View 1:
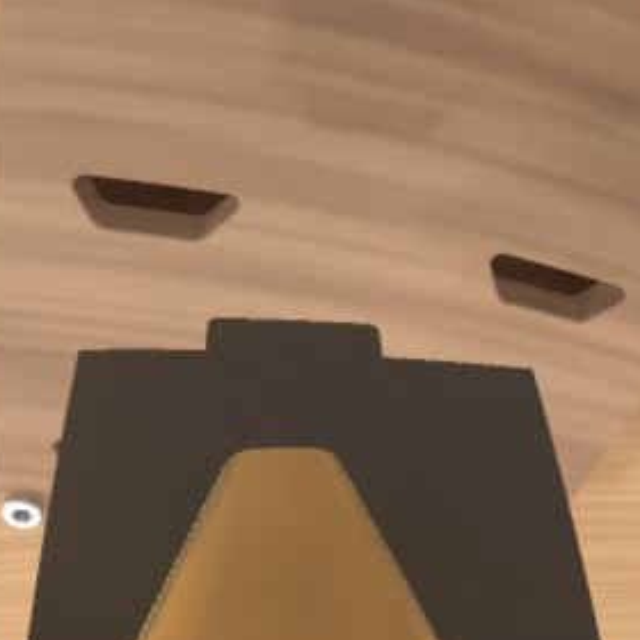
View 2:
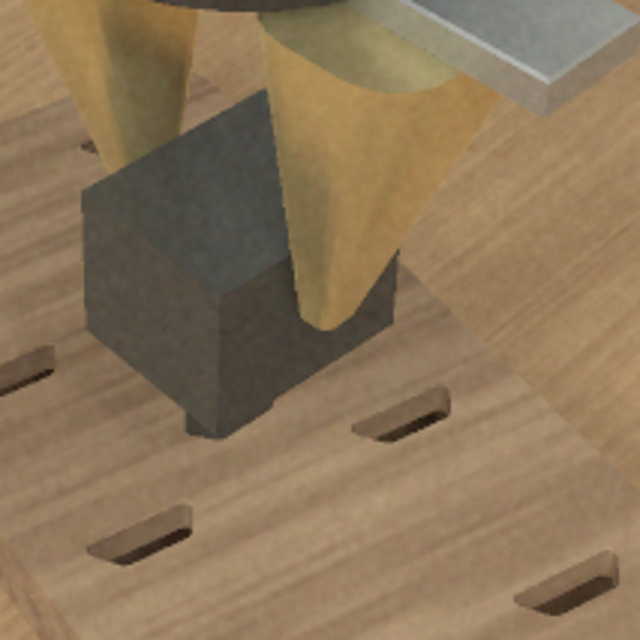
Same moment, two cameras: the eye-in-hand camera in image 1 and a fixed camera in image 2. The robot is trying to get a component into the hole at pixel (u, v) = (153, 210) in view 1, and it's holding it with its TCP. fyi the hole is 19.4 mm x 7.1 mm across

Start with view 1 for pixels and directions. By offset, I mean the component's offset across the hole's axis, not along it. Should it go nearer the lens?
Yes
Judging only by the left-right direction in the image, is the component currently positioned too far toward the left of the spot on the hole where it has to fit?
No
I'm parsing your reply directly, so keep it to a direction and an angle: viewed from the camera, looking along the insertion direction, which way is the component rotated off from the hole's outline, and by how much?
counterclockwise 9°
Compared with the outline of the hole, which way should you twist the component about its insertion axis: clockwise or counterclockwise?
Twist it clockwise.
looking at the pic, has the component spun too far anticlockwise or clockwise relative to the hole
anticlockwise
